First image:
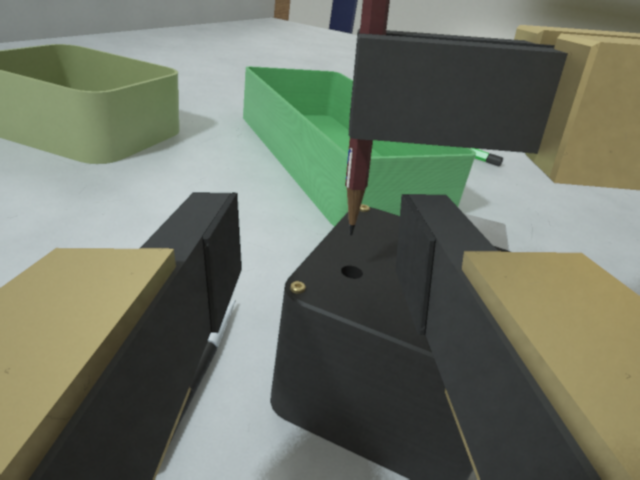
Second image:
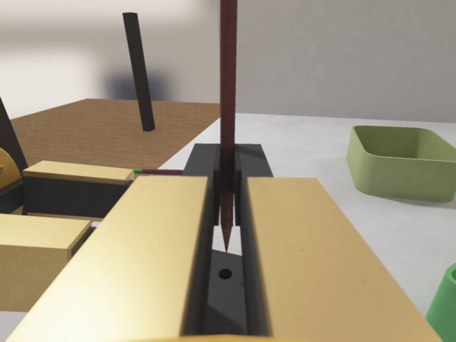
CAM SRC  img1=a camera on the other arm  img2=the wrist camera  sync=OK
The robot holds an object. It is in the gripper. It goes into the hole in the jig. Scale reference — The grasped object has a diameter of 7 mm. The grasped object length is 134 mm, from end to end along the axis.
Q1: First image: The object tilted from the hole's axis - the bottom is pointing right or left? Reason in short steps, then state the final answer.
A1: Bottom at [351, 235]
50 mm back along its center line: [368, 70]
If it were straight, that would be at [384, 73]
The difference has a component of 16.2 px left
At about 3.77 px/mm, that's 16.2 / 3.77 = 4.3 mm
Its rear end leans asin(4.3 / 50) = 5° that way, so its bottom points right
Answer: Right

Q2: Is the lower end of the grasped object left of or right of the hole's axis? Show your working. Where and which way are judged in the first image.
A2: Bottom at [351, 235], hole at [351, 272]
Gap along the axis ≈ 13.3 mm
Pushed straight in, it lands at [344, 268]
Its miss has a component of 8.3 px left
Scale that way ≈ 3.01 px/mm
Offset = 8.3 / 3.01 = 2.8 mm
Answer: Left

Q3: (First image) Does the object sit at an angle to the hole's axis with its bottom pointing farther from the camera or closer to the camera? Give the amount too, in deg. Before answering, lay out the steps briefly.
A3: If it were straight, the object would be seen about 60° from end-on
It's seen about 62° from end-on
Its rear end leans 62 - 60 = 2° farther from the camera, so its bottom points closer to the camera
Answer: 2° closer

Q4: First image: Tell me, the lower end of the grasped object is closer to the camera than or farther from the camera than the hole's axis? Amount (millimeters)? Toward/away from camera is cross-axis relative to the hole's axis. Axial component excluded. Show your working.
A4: The first image: bottom at [351, 235], hole at [351, 272]
The second image: bottom at [226, 251], hole at [225, 273]
Let g be the gap along the axis, d the offset away from the first image's camera, and s the offset to the right in the first image
s ≈ -2.8 mm
In the first image it looks 11.4 mm out along the axis: 0.83 g + 0.56 d + 0.01 s = 11.4
In the second image it looks 1.2 mm across the axis (right is positive): 0.99 d - 0.14 s = 1.2
Solving: g = 13.2 mm, d = 0.8 mm
Answer: 0.8 mm farther

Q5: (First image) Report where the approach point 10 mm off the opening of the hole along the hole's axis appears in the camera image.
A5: [357, 246]

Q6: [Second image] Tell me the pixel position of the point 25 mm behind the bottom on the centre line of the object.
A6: [226, 211]

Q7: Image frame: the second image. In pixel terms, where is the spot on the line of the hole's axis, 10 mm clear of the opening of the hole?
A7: [224, 260]

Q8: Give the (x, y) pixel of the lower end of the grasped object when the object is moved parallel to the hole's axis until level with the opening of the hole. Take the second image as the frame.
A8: [227, 270]

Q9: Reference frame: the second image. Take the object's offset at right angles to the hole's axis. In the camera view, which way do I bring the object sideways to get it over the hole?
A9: To the left

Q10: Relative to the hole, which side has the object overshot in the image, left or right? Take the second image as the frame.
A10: Right
